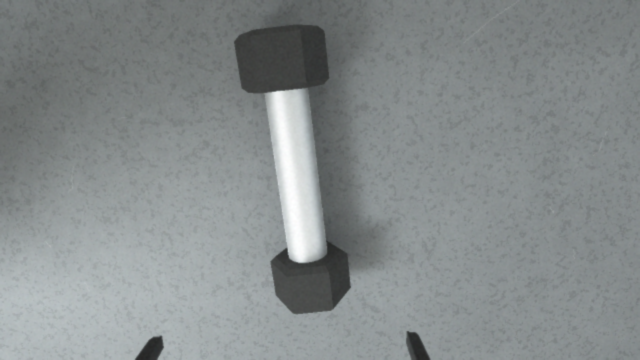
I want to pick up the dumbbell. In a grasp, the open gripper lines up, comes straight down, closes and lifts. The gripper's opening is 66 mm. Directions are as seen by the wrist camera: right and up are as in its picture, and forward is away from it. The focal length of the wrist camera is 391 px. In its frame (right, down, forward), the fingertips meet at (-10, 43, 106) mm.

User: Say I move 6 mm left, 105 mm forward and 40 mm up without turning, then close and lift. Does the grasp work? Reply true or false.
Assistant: false
